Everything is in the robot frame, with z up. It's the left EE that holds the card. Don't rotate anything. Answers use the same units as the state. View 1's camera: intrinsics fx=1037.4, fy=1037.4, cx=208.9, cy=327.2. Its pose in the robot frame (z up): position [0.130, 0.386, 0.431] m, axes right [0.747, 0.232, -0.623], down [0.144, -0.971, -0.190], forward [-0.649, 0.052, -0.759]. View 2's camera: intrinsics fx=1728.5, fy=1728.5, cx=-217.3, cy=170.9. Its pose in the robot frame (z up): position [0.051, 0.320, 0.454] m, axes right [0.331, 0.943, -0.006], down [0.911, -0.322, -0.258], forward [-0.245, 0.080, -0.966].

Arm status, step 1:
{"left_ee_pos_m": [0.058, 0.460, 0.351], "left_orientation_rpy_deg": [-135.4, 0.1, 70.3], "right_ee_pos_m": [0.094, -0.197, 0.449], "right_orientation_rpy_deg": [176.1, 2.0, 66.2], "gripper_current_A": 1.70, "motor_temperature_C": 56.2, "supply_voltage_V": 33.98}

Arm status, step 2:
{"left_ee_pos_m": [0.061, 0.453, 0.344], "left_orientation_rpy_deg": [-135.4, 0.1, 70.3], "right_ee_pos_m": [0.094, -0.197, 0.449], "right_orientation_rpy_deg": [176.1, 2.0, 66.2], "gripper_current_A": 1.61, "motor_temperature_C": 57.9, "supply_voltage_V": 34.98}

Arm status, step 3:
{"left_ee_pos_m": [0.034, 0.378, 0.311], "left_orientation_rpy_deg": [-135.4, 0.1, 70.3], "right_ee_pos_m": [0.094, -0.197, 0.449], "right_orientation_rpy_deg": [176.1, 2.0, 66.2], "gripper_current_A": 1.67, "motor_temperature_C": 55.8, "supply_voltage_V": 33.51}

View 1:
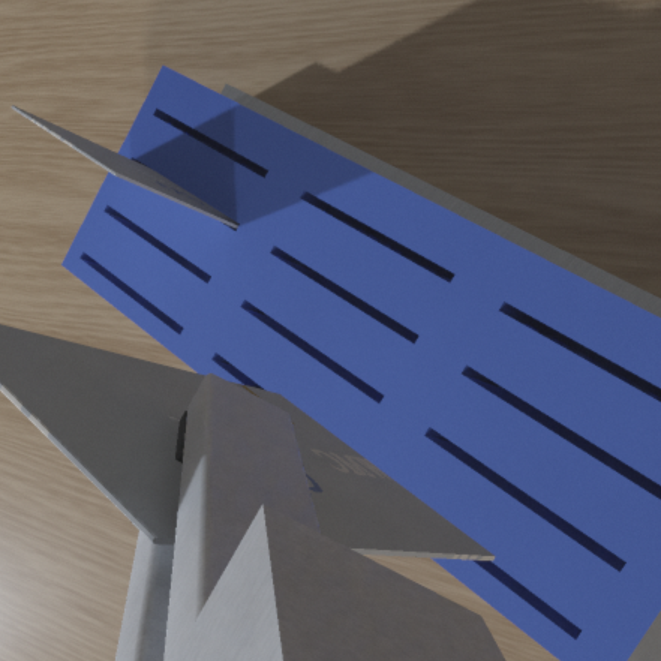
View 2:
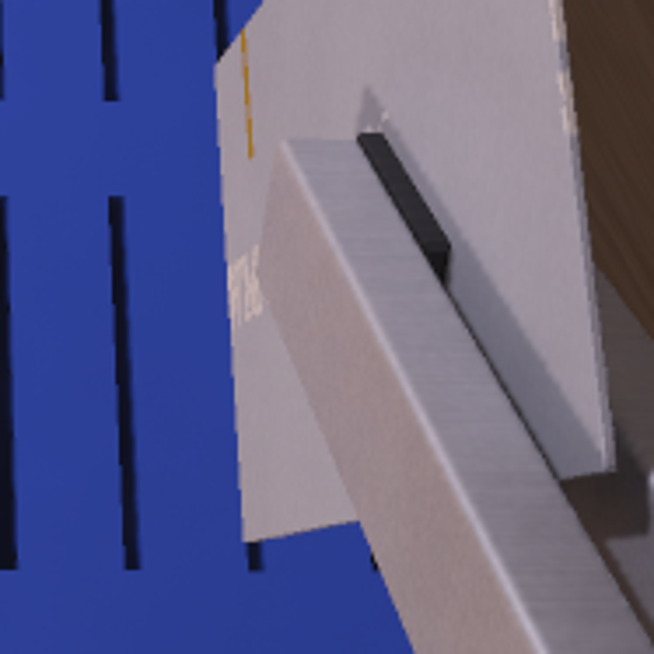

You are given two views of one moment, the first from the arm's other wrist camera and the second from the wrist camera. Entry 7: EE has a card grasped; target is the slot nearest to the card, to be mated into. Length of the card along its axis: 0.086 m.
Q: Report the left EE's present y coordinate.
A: 0.378

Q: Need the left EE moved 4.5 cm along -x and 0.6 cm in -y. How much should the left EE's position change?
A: [-0.045, -0.006, 0.000]

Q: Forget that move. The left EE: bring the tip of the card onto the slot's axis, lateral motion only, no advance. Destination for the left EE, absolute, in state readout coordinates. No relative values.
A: [0.034, 0.378, 0.311]

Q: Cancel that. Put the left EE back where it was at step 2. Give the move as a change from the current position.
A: [0.027, 0.075, 0.033]
